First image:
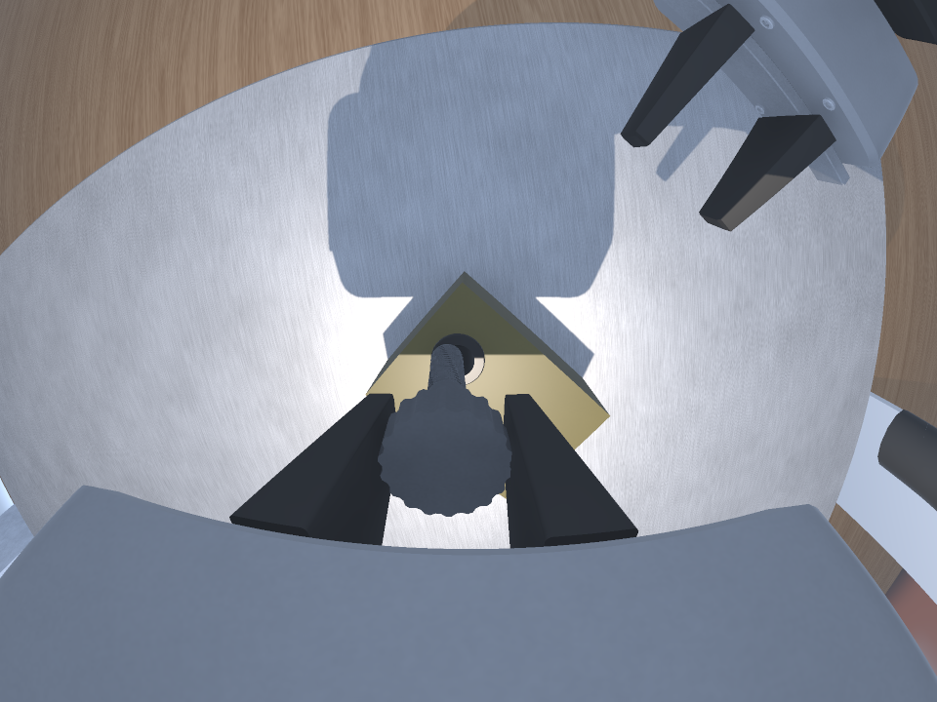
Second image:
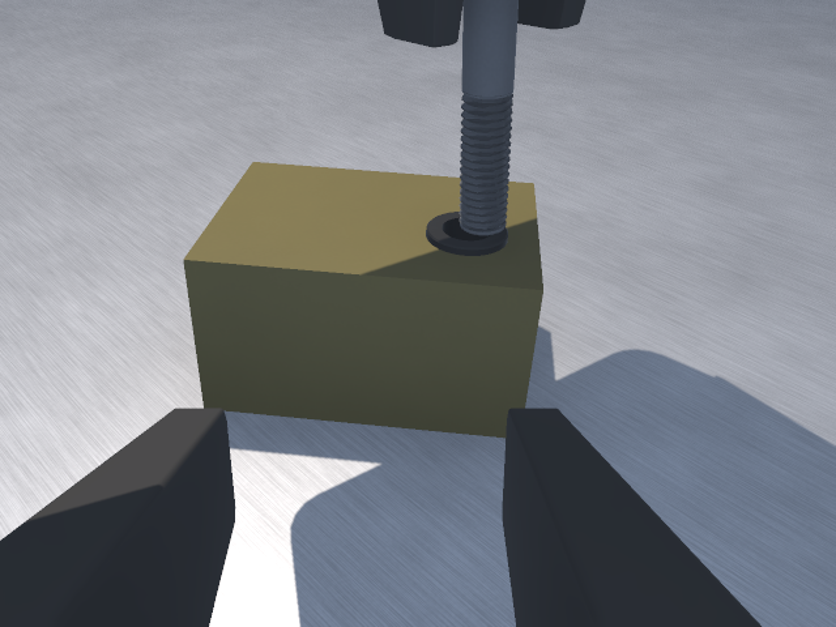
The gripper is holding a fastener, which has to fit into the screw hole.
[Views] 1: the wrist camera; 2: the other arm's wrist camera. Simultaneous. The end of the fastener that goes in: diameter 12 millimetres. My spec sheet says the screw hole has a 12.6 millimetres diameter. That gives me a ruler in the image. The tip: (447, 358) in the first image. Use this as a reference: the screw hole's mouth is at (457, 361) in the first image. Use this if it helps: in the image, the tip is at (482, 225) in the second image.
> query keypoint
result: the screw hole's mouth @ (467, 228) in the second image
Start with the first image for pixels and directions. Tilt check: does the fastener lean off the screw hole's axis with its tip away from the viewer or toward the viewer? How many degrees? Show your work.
If it were straight, the fastener would be seen about 19° from end-on
It's seen about 20° from end-on
Its back end leans 20 - 19 = 1° away from the viewer, so its tip points toward the viewer
So: 1° toward
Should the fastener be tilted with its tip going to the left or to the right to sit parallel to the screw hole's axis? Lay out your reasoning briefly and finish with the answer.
Tip at (447, 358)
50 mm back along its center line: (446, 425)
If it were straight, that would be at (435, 420)
The difference has a component of 11.1 px to the right
At about 3.99 px/mm, that's 11.1 / 3.99 = 2.8 mm
Its back end leans asin(2.8 / 50) = 3° that way, so its tip points to the left
So: Right
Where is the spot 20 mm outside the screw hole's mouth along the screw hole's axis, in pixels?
(455, 380)
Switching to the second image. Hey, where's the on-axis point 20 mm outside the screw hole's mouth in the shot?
(474, 152)
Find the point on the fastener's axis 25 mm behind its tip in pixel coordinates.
(486, 128)
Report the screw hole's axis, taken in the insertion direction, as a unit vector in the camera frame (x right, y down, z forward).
[-0.04, 0.84, 0.54]
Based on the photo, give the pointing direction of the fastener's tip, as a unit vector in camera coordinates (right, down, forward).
[0.02, 0.83, 0.55]
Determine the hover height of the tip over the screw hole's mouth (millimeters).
0.5
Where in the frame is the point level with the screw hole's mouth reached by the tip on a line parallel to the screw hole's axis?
(482, 227)
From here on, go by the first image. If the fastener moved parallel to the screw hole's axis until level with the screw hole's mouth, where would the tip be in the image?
(447, 358)
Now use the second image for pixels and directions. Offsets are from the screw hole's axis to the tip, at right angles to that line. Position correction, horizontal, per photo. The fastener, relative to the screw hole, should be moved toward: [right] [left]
Left
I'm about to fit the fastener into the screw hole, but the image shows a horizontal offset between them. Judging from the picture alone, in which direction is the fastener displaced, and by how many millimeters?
Right, 3.7 mm.
